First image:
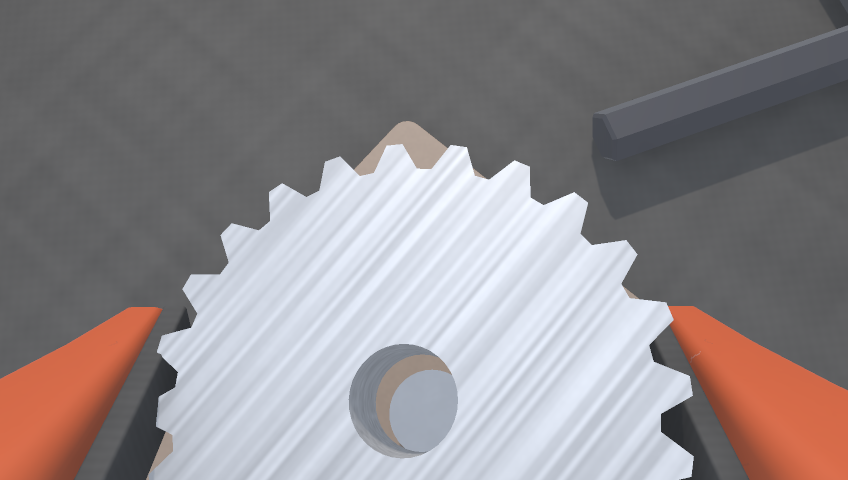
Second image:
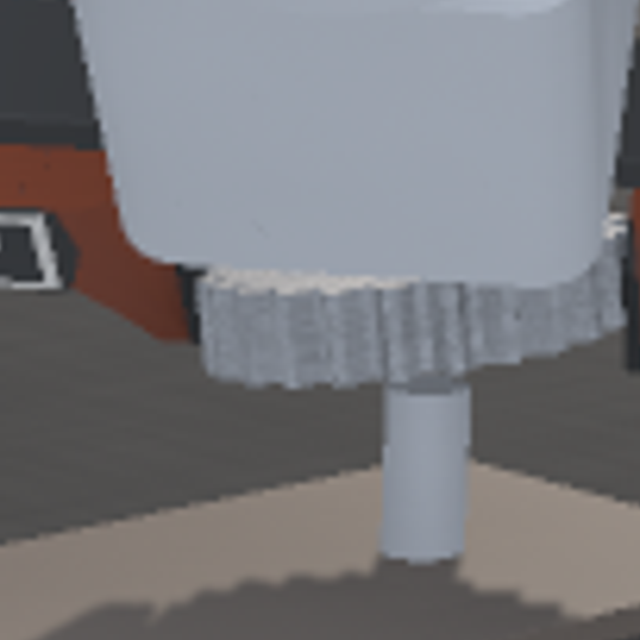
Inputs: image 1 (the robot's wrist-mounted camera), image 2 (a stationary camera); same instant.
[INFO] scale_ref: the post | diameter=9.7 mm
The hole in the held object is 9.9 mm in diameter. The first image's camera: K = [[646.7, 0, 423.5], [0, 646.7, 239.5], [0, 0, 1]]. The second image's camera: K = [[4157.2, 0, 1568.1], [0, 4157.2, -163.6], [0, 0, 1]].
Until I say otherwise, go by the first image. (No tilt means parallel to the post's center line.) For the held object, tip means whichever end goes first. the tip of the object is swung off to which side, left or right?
right
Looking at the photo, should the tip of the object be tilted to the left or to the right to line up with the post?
To the left.
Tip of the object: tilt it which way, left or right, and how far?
8° to the left
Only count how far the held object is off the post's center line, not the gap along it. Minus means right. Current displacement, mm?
1.1 mm
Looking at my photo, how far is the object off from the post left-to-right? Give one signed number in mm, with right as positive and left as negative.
-1.1 mm
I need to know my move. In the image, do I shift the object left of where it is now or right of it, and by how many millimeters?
Right of it, 1.1 mm
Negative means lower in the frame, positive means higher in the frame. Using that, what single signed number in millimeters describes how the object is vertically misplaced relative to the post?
+1.1 mm
